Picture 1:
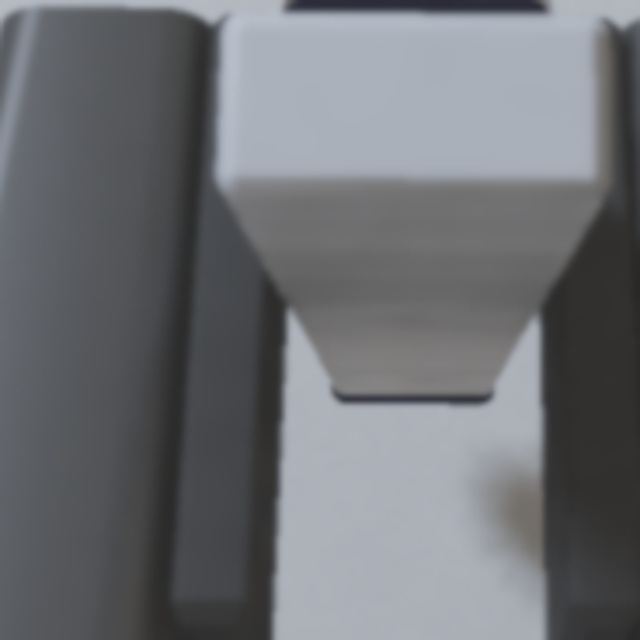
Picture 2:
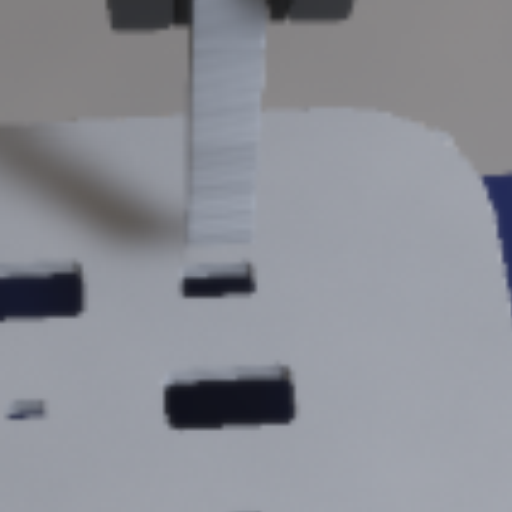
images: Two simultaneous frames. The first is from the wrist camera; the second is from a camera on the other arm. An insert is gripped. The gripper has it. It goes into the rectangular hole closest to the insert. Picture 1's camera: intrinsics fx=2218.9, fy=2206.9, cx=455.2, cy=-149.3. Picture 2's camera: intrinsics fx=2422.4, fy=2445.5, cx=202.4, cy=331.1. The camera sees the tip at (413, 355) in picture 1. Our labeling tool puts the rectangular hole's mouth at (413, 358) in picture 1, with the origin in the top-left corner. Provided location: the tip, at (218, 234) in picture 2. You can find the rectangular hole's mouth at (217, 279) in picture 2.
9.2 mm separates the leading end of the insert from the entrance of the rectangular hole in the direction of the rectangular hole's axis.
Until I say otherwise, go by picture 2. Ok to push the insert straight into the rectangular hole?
Yes. It's lined up and straight, so push it straight in.
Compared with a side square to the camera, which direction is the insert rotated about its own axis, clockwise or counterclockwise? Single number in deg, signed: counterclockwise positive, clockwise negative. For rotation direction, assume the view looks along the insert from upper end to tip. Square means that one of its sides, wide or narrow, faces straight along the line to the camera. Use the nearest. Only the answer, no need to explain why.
7
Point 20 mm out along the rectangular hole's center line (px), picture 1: (414, 330)
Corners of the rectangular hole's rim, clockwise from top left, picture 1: (331, 312), (497, 313), (497, 406), (329, 404)
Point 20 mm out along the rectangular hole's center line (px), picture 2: (221, 184)
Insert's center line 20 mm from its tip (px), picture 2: (222, 133)
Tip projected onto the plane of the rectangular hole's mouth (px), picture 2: (217, 276)
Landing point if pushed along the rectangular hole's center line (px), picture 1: (413, 367)
